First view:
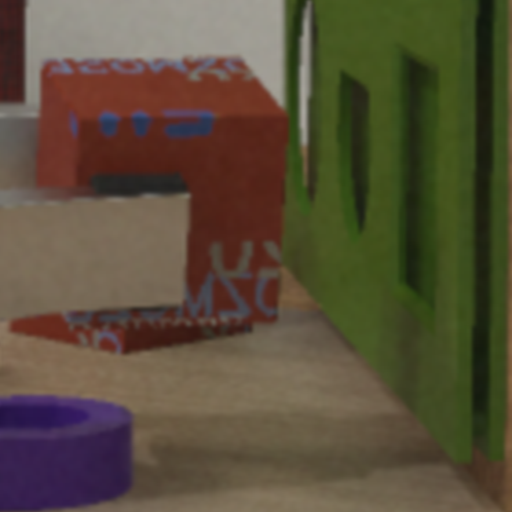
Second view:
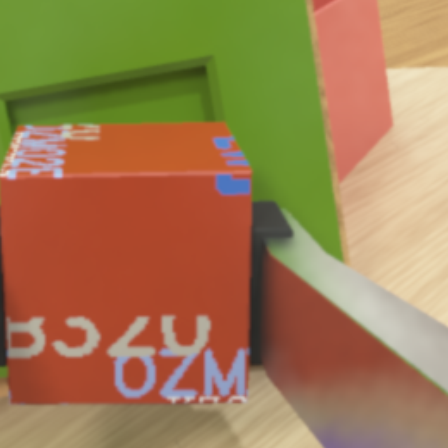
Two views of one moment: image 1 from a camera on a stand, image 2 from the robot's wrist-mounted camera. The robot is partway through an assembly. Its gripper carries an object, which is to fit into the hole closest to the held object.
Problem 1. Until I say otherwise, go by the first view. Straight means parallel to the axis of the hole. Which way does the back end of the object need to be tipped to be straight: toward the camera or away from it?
The back end needs to be tipped away from the camera.

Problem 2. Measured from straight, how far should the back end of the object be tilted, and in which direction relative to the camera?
6°, away from the camera

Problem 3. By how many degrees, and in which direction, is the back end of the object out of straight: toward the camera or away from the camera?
6°, toward the camera

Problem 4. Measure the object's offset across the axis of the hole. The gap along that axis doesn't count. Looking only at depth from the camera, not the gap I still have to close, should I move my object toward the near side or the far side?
Toward the far side.

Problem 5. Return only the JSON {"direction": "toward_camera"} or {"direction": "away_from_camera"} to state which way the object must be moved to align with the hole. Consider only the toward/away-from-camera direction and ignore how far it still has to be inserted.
{"direction": "away_from_camera"}

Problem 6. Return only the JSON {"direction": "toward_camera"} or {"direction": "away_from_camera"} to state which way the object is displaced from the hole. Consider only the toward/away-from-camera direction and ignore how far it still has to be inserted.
{"direction": "toward_camera"}
